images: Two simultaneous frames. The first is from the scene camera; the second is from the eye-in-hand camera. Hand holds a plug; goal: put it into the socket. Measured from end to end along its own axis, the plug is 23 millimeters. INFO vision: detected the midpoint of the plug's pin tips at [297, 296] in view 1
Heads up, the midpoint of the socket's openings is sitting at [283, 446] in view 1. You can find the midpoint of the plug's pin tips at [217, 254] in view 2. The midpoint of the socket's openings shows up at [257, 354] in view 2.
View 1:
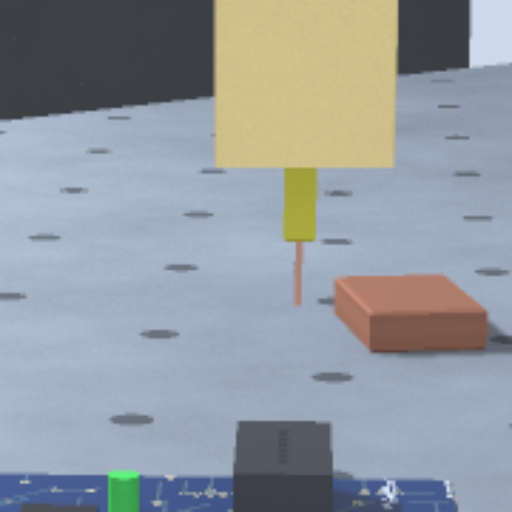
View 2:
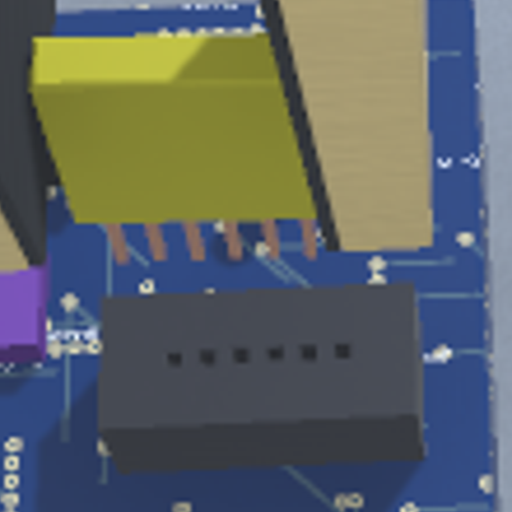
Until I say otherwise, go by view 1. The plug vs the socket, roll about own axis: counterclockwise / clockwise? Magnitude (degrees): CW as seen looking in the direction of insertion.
0°
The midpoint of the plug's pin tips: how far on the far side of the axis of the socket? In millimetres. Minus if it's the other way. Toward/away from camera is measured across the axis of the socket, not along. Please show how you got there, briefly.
View 1: leading end at [297, 296], socket at [283, 446]
View 2: leading end at [217, 254], socket at [257, 354]
Let g be the gap along the axis, d the offset away from view 1's camera, and s the offset to the right in view 1
s ≈ 1.4 mm
In view 1 it looks 17.1 mm out along the axis: 0.97 g + 0.26 d = 17.1
In view 2 it looks -0.5 mm across the axis (right is positive): 0.96 d - 0.27 s = -0.5
Solving: g = 17.7 mm, d = -0.1 mm
Answer: -0.1
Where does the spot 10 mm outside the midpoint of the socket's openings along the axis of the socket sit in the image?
[284, 362]
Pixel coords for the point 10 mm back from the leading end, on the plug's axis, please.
[299, 207]
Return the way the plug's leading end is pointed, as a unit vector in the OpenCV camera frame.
[-0.01, 0.97, 0.24]
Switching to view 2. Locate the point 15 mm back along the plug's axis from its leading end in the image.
[190, 134]
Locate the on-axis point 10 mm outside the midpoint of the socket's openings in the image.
[237, 291]
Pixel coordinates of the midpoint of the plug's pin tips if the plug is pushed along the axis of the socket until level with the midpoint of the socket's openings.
[254, 371]
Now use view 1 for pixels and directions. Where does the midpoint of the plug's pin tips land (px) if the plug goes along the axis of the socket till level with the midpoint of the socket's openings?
[295, 447]
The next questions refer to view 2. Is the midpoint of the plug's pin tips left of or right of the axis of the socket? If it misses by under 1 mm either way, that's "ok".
ok
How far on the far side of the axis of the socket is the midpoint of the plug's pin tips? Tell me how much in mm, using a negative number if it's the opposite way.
-1.3
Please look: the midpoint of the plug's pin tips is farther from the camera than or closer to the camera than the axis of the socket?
Closer
